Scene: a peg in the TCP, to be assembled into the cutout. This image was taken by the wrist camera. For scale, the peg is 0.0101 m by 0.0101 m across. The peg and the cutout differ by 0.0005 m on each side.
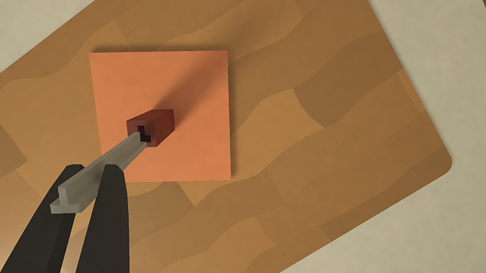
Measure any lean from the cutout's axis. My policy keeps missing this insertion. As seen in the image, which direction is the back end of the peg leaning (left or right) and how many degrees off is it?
Right, 2.1 degrees

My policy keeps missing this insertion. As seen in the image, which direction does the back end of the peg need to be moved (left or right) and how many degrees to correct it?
Left, 2.1 degrees

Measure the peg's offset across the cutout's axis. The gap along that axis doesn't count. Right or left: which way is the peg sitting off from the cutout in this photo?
left

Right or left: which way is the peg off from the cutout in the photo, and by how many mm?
Left, 1.4 mm

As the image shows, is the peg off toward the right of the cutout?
No

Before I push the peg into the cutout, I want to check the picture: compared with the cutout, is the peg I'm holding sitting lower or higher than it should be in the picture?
lower

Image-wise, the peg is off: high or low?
Low
